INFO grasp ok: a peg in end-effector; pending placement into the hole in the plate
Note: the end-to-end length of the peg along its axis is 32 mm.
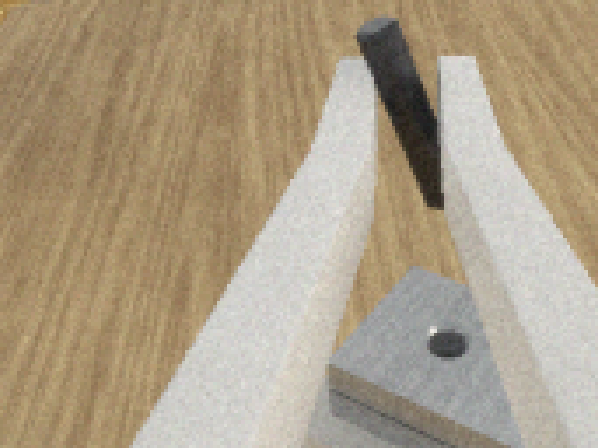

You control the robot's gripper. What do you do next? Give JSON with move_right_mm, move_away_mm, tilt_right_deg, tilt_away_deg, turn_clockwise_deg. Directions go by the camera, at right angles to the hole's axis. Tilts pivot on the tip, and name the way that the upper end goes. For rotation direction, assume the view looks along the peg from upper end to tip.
{"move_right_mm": 0.4, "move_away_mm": -2.9, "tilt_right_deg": 18, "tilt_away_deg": 1, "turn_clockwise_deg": 0}
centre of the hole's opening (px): [447, 341]
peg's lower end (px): [445, 199]
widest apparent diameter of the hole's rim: 40 px
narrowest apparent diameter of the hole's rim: 29 px
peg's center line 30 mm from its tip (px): [380, 38]
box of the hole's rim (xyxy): [428, 327, 467, 355]
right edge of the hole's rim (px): [467, 341]
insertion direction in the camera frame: [0.02, 0.87, 0.49]
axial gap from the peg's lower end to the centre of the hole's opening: 27.8 mm
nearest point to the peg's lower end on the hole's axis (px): [448, 210]
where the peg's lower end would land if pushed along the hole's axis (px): [445, 328]
